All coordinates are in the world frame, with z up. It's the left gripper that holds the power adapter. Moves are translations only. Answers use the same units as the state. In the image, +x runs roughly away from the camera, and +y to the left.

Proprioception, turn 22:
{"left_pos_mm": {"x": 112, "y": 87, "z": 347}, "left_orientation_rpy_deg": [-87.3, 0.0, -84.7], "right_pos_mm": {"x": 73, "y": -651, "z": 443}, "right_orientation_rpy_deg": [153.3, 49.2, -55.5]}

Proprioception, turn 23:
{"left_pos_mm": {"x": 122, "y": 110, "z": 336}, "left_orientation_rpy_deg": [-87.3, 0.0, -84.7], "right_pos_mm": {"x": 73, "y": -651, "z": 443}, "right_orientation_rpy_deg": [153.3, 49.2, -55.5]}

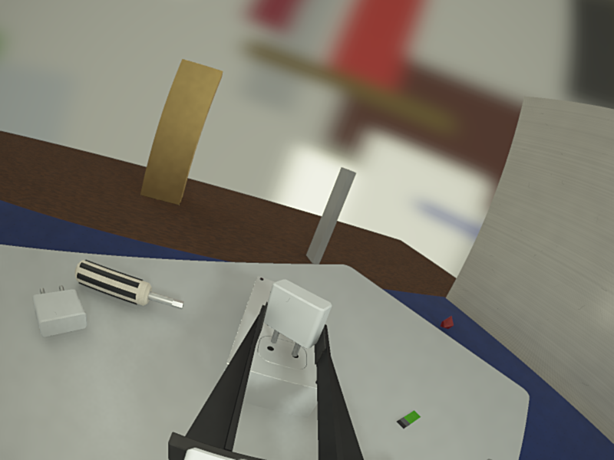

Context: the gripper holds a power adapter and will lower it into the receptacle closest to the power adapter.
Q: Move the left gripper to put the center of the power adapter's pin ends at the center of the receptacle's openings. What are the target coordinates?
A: {"x": 119, "y": 110, "z": 335}

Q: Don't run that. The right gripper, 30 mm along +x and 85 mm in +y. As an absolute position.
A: {"x": 103, "y": -566, "z": 443}
